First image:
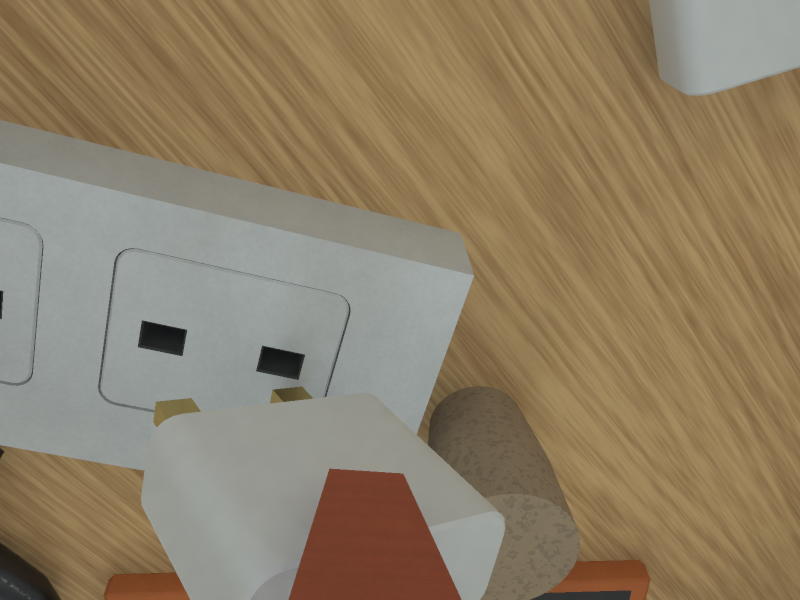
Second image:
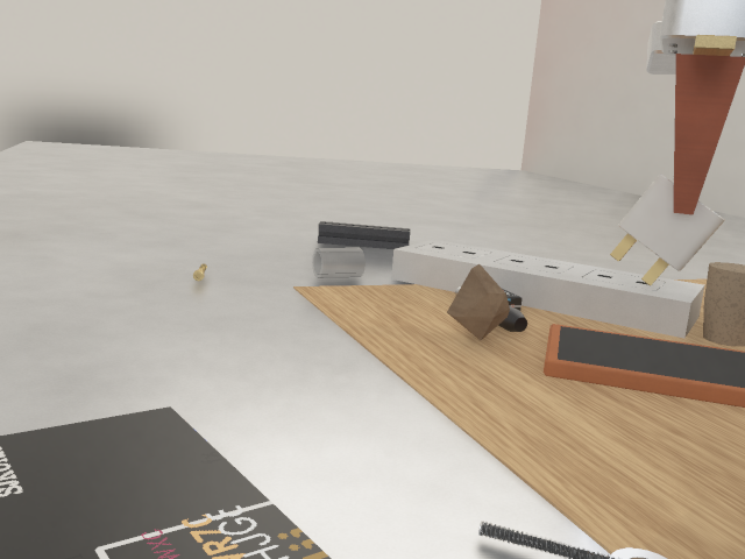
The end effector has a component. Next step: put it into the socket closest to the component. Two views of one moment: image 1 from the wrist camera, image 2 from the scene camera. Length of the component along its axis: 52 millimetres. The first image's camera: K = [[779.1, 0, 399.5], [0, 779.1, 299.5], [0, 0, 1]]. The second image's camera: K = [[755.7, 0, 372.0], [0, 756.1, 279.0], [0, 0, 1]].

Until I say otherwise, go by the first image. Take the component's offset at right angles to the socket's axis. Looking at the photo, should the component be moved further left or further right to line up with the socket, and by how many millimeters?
Further left, 3.8 mm
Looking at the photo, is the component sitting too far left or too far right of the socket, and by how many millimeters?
Too far right, 3.8 mm
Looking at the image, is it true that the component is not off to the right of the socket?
No
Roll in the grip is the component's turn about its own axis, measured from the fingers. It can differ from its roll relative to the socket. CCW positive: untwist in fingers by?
+8°
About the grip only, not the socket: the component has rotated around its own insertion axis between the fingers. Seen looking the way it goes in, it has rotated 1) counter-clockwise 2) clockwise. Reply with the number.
2
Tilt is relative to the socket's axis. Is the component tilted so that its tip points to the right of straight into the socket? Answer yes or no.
no
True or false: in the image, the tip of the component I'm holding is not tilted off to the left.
False
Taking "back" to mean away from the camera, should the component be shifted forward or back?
forward
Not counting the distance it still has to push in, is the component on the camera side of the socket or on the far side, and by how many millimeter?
On the far side, 5.8 mm.
